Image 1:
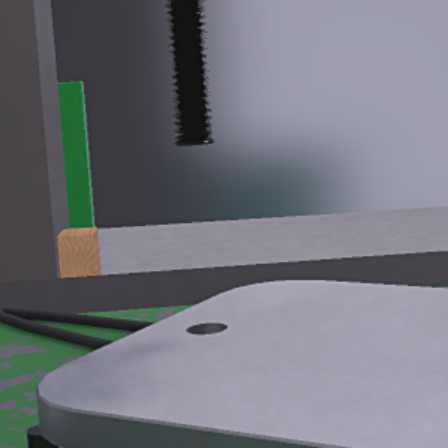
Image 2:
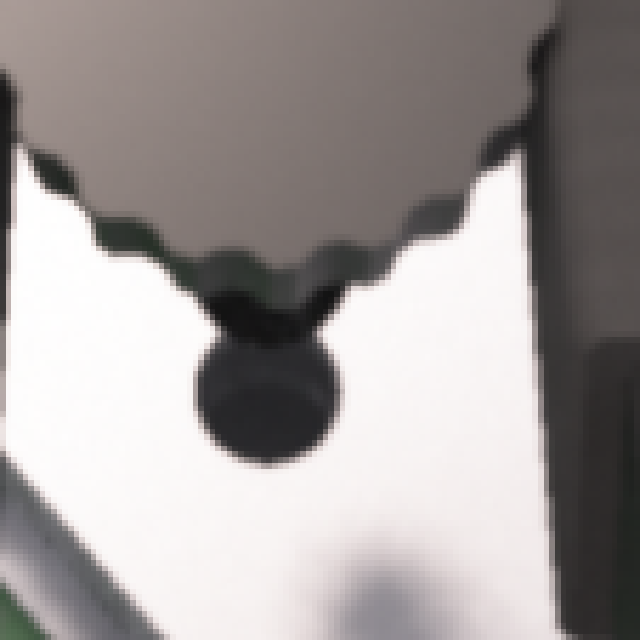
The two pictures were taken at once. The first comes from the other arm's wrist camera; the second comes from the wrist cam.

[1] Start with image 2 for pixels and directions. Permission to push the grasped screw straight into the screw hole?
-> Yes. It's lined up and straight, so slide it straight in.
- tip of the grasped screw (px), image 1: [194, 144]
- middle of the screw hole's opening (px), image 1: [206, 328]
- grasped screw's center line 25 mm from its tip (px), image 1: [185, 14]
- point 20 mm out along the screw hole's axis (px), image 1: [200, 230]
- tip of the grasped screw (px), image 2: [269, 265]
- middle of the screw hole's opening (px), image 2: [267, 391]
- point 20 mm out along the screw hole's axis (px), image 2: [268, 329]
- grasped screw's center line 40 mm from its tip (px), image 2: [267, 66]
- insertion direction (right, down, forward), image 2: [0.00, 0.16, 0.99]
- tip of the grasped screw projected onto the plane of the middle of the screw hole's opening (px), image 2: [268, 391]
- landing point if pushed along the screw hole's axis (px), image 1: [206, 328]
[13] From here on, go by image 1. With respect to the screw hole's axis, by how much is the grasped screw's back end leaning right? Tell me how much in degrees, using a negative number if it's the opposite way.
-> 0
